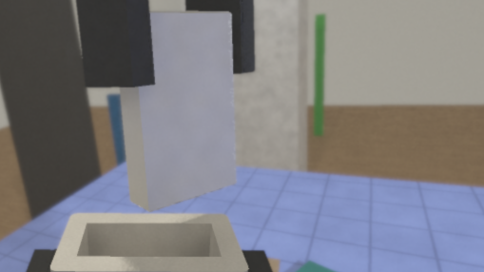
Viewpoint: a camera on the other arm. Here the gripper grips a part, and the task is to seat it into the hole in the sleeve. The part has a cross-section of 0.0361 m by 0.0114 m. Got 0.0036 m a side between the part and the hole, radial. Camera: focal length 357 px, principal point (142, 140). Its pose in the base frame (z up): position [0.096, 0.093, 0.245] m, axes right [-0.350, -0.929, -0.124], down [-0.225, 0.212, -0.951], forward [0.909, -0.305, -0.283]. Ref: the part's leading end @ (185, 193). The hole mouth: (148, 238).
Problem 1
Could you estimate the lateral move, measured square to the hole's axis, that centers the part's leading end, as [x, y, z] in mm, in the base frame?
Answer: [-3.8, 14.6, 1.2]
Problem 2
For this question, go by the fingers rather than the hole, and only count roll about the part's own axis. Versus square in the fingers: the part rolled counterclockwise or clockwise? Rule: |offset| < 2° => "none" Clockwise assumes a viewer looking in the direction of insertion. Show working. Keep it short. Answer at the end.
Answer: Across its tip, its midline runs from (141, 207) to (223, 181)
Square in the fingers, that would run from (145, 209) to (218, 180)
So it's rolled about 8° clockwise
Final answer: Clockwise
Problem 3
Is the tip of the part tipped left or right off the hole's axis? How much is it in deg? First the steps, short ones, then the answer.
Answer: Tip at (185, 193)
50 mm back along its center line: (175, 39)
If it were straight, that would be at (190, 38)
The difference has a component of 14.3 px left
At about 3.36 px/mm, that's 14.3 / 3.36 = 4.3 mm
Its tail end leans asin(4.3 / 50) = 5° that way, so its tip points right
Final answer: 5° right
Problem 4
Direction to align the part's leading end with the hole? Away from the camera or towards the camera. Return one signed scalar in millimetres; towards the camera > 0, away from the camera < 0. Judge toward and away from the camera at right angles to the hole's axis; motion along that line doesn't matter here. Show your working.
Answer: Tip at (185, 193), hole at (148, 238)
Gap along the axis ≈ 11.6 mm
Pushed straight in, it lands at (184, 223)
Its miss has a component of 16.1 px away from the camera
Scale that way ≈ 1.67 px/mm
Offset = 16.1 / 1.67 = 9.6 mm
Final answer: 9.6
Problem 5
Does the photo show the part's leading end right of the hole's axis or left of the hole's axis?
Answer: Right
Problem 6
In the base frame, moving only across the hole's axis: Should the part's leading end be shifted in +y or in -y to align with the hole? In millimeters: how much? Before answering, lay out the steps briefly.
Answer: Move right ≈ -11.7 mm, along [-0.42, -0.90, -0.12]
Move away from the camera ≈ -9.6 mm, along [0.90, -0.42, 0.03]
y: -11.7 × -0.9 + -9.6 × -0.42 = 14.6 mm
Final answer: 14.6 mm +y
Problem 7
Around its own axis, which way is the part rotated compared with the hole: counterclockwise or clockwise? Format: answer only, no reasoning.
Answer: Counterclockwise
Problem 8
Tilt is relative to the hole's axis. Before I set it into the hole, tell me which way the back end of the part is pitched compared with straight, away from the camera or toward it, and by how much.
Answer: Away from the camera by 7°
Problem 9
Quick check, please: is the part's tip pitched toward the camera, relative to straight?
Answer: Yes
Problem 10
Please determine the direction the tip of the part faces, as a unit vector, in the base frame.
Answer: [-0.07, 0.07, -1.00]
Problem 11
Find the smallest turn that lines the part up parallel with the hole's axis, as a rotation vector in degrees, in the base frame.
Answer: [2, -8, -1]
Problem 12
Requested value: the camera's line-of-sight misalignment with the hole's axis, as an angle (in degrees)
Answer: 56
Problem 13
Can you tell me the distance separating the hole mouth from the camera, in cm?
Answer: 11.9 cm
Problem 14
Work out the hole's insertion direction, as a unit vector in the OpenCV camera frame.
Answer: [0.01, 0.95, 0.32]
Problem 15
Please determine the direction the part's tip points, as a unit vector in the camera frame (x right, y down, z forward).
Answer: [0.08, 0.98, 0.20]
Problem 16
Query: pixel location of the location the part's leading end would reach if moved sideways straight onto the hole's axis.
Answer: (148, 206)
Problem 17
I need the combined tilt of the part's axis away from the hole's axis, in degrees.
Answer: 8
